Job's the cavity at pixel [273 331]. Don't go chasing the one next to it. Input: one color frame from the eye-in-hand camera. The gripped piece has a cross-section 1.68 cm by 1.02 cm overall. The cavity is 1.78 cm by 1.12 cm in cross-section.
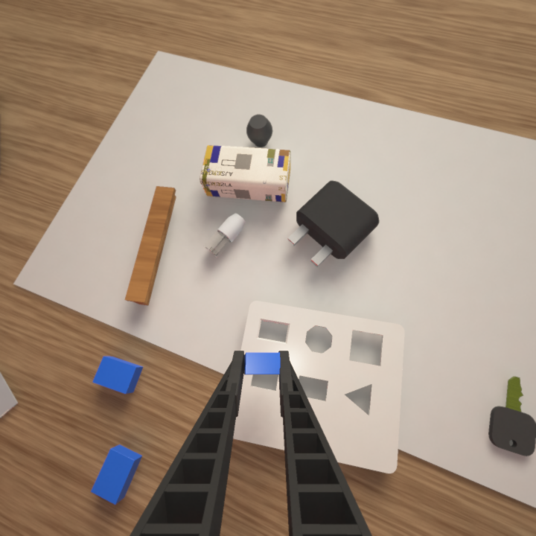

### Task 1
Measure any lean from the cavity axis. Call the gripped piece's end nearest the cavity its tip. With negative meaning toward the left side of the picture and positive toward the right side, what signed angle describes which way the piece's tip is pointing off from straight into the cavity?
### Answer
-10°
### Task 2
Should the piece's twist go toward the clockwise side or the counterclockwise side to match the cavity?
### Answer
clockwise
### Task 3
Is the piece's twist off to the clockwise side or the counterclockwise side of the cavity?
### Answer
counterclockwise
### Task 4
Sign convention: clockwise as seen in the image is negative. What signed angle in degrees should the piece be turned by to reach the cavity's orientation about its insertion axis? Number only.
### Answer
-10
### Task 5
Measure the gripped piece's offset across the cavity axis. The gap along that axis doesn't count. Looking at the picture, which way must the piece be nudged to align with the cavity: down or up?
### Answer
Up
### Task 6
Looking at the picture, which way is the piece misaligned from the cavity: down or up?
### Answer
Down
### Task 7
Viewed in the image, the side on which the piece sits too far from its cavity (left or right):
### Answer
Left
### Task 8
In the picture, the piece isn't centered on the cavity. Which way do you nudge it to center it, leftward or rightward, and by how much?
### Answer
Rightward, 6.3 mm
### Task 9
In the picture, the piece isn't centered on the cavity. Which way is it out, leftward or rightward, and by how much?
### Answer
Leftward, 6.3 mm
